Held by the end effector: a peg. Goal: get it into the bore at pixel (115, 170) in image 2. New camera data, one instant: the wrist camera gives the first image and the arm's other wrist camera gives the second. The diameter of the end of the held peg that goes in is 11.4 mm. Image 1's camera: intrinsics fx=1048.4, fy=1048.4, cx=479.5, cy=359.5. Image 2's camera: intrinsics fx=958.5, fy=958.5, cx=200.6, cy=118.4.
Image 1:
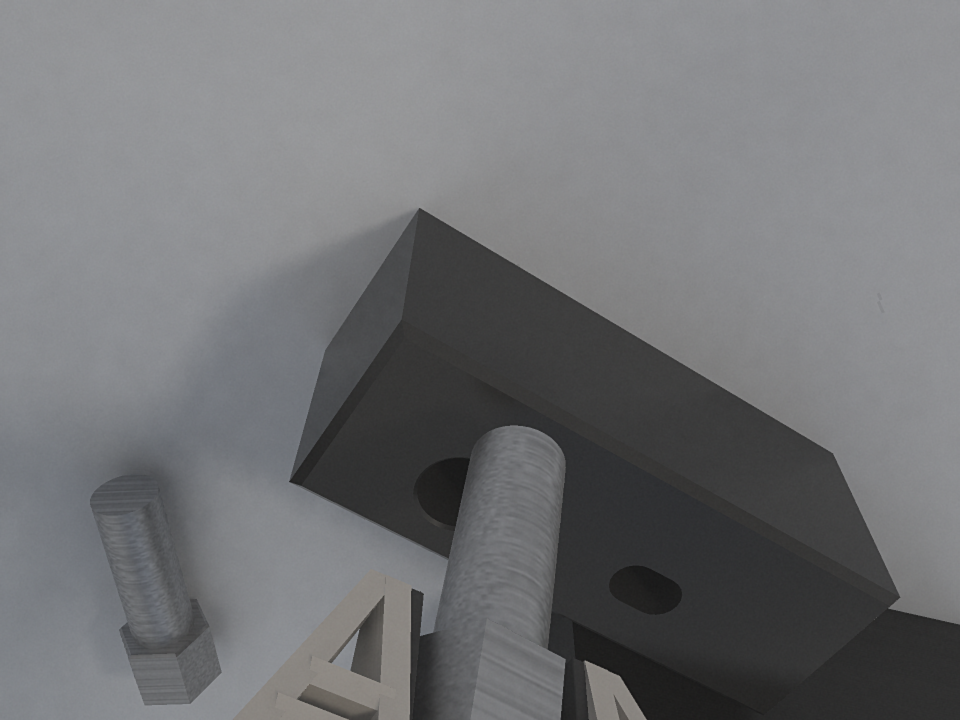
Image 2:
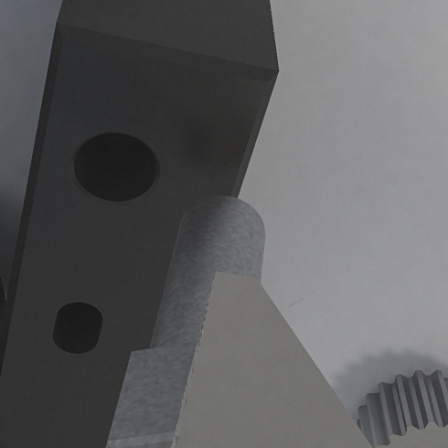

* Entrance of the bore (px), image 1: (460, 495)
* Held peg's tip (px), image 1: (518, 462)
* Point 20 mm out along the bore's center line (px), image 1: (455, 600)
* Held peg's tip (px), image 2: (222, 231)
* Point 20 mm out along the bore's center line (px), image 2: (102, 263)
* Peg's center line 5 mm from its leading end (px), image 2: (218, 253)
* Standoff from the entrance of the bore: 11 mm
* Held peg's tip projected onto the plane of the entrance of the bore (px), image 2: (221, 185)
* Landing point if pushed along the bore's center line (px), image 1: (516, 413)
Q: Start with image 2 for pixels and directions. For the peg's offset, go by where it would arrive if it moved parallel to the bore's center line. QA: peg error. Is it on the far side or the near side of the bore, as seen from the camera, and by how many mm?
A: Far side, 2 mm
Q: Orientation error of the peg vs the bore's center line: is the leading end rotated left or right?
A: Right
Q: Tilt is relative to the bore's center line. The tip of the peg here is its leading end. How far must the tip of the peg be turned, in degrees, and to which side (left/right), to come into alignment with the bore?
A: 7 degrees, left
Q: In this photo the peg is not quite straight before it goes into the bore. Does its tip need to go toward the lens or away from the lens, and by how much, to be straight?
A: Toward the lens, 5°
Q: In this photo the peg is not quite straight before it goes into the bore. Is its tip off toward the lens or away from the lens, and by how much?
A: Away from the lens, 5°
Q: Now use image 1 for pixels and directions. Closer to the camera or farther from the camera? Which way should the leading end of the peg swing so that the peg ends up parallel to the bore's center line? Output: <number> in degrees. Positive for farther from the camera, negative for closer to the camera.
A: 4
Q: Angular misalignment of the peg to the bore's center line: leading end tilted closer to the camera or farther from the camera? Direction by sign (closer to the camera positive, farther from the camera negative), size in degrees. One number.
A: 4
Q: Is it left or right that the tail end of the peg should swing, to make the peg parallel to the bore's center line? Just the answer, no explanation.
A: Right
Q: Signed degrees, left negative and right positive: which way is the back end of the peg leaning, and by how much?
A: -7°
